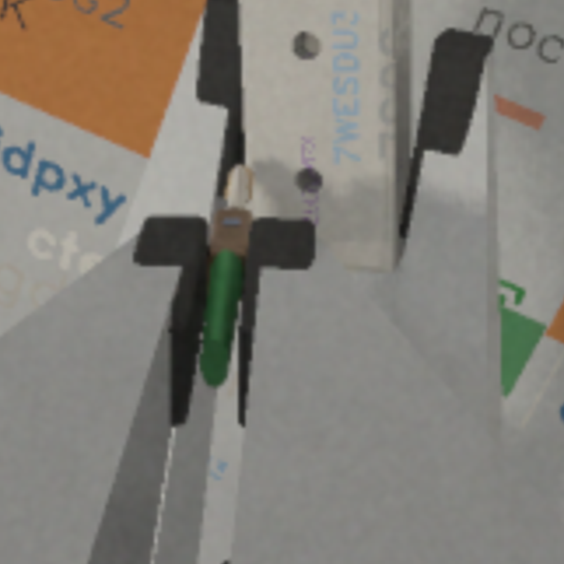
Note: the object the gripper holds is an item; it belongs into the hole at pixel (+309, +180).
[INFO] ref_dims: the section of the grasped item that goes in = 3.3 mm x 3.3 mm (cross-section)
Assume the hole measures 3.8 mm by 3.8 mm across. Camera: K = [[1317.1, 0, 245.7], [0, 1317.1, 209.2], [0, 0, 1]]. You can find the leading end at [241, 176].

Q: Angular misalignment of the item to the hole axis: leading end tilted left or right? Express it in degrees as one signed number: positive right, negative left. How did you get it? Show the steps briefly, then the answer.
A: Leading end at [241, 176]
50 mm back along its center line: [219, 328]
If it were straight, that would be at [102, 322]
The difference has a component of 113.2 px right
At about 9.22 px/mm, that's 113.2 / 9.22 = 12.3 mm
Its back end leans asin(12.3 / 50) = 14° that way, so its leading end points left
Final answer: -14
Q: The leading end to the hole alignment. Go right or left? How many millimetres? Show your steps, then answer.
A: Leading end at [241, 176], hole at [309, 180]
Gap along the axis ≈ 6.4 mm
Pushed straight in, it lands at [254, 162]
Its miss has a component of 55.4 px left
Scale that way ≈ 6.84 px/mm
Offset = 55.4 / 6.84 = 8.1 mm
Final answer: 8.1 mm right
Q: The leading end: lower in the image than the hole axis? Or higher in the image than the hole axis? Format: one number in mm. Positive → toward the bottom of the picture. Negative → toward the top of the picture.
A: -1.9
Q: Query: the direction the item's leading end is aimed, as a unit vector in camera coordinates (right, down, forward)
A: [0.04, -0.33, 0.94]
